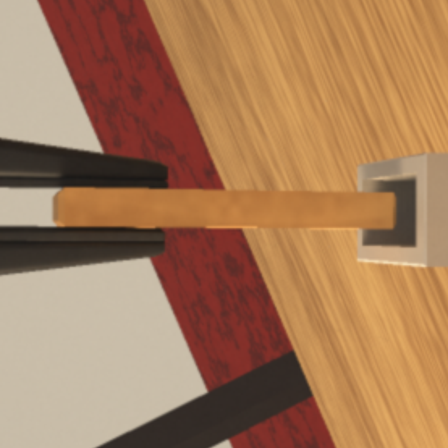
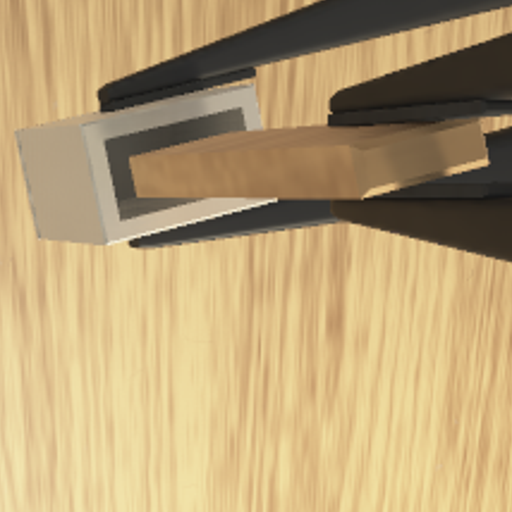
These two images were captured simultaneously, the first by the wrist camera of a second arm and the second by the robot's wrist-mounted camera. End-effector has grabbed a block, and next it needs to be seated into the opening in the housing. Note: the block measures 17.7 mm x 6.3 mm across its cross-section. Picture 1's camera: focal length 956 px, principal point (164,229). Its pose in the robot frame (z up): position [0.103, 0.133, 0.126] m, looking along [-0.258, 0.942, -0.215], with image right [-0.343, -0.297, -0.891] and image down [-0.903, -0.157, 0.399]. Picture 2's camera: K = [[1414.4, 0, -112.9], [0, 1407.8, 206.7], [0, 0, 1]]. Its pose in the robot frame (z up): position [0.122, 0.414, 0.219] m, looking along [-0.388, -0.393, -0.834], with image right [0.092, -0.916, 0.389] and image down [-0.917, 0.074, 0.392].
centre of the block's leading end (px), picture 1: (378,211)
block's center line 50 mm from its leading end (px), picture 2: (378,156)
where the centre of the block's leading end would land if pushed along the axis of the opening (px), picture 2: (177,164)
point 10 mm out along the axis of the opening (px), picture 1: (335,211)
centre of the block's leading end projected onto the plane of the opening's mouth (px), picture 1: (385,211)
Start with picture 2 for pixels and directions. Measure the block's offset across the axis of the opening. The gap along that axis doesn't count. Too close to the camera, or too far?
Too close.
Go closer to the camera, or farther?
Farther.
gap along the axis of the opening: 1 mm
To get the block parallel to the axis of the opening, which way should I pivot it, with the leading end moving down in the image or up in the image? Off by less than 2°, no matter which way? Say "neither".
neither
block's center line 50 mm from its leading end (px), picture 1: (106,208)
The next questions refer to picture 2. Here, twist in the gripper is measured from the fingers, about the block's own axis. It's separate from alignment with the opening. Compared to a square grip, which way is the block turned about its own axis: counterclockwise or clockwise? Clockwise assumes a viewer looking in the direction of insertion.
counterclockwise
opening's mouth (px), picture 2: (181,163)
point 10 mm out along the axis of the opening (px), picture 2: (213,162)
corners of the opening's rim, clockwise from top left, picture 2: (103,140), (241,106), (257,185), (120,221)
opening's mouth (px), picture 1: (387,211)
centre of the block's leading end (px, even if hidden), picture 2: (181,164)
